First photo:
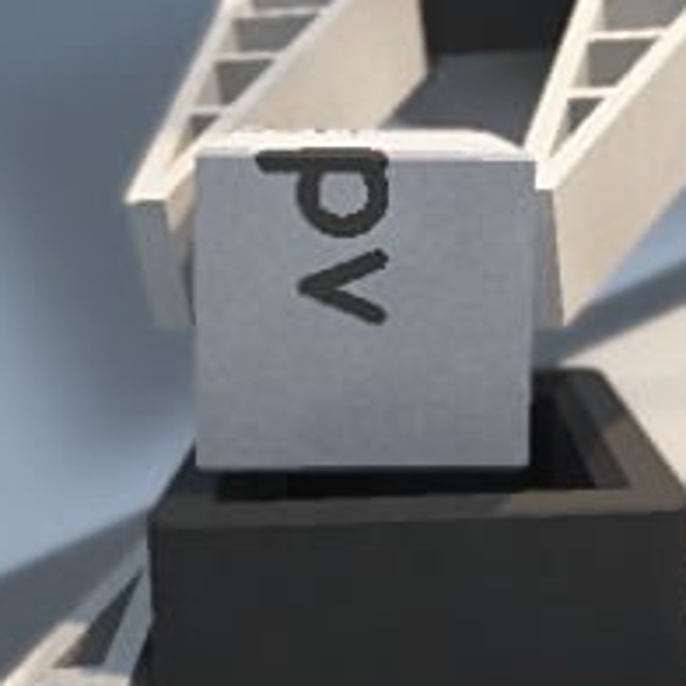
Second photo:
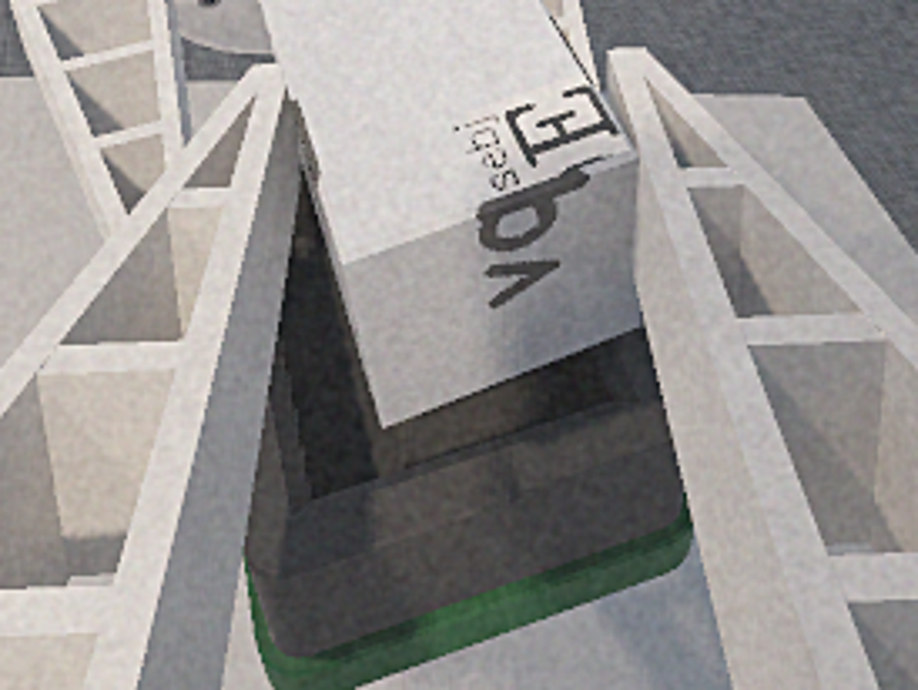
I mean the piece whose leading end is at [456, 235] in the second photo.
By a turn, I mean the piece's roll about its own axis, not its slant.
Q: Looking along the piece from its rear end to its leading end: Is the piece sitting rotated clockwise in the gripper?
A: no

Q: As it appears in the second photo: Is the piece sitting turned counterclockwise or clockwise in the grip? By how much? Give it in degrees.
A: 18 degrees counterclockwise

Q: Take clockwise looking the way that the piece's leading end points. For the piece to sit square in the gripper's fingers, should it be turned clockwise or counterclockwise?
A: clockwise

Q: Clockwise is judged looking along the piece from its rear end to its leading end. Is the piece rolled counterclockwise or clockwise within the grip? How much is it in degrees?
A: 18 degrees counterclockwise
